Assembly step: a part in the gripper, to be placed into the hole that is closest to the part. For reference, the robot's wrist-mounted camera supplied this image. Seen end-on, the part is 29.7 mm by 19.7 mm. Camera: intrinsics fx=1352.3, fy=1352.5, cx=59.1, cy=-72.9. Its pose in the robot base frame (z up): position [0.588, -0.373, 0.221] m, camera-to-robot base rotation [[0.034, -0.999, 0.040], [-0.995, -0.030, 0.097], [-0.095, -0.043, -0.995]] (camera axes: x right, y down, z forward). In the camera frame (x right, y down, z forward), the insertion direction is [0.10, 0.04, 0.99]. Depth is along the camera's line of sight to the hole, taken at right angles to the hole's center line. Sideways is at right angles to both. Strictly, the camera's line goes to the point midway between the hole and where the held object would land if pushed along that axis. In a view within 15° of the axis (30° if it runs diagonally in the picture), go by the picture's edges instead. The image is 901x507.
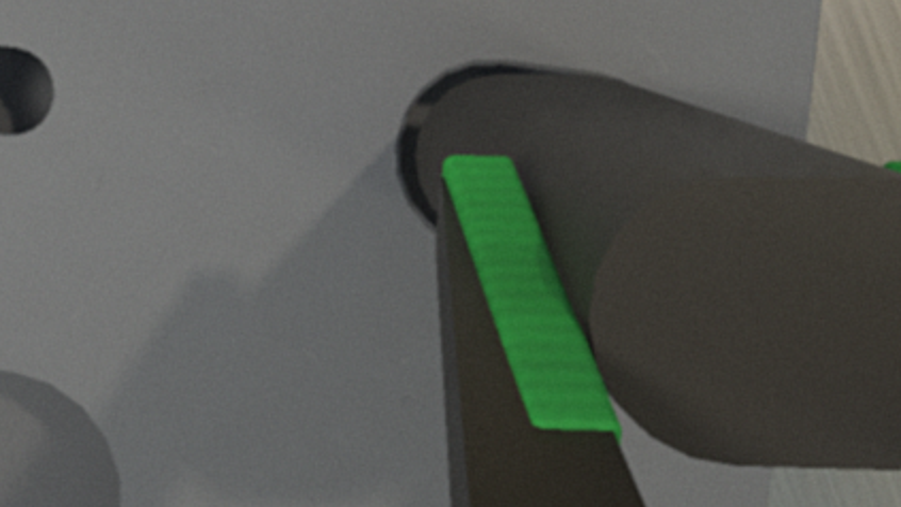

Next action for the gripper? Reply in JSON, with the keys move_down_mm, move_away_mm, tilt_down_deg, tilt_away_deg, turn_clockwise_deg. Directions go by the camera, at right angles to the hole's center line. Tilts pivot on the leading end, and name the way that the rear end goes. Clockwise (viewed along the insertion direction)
{"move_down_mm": 0.8, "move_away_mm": 0.3, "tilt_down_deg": -2, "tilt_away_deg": -1, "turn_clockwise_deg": 7}
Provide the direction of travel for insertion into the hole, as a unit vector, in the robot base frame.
[0.00, 0.00, -1.00]
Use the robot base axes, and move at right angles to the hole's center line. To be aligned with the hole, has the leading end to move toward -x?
yes
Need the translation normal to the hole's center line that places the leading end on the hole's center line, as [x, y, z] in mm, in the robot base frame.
[-0.8, 0.1, 0.0]
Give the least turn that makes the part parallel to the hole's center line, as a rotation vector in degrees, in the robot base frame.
[-1, 2, 0]
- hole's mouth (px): (537, 162)
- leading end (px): (544, 158)
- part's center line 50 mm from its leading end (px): (712, 260)
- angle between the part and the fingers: 23 degrees
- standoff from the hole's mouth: 3.0 mm
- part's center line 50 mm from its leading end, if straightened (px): (705, 236)
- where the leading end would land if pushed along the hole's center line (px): (537, 155)
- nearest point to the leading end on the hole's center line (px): (543, 165)
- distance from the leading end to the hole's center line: 0.8 mm
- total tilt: 2 degrees
